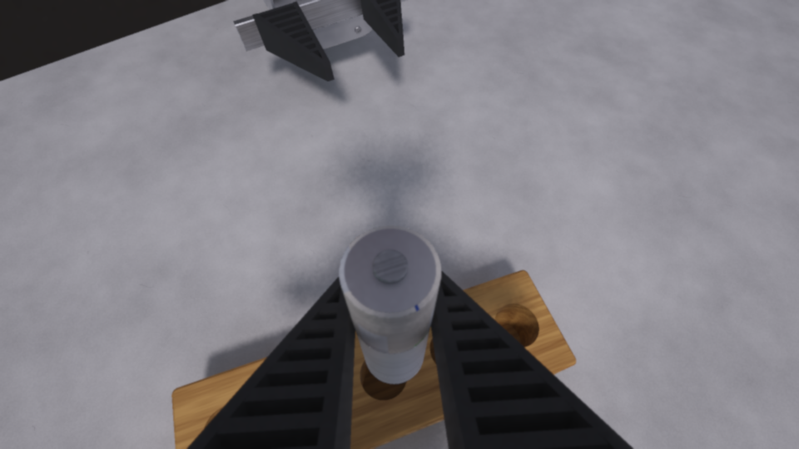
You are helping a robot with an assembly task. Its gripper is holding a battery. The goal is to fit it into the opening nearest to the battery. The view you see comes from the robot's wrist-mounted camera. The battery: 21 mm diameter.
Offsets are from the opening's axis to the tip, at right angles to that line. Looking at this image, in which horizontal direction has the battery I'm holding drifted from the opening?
To the right.

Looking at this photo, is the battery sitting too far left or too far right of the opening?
It's sitting too far right.

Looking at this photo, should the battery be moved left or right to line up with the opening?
It should be moved left.

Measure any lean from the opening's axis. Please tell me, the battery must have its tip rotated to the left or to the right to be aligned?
To the left.

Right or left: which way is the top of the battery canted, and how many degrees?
Left, 2 degrees

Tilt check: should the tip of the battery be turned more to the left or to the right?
left
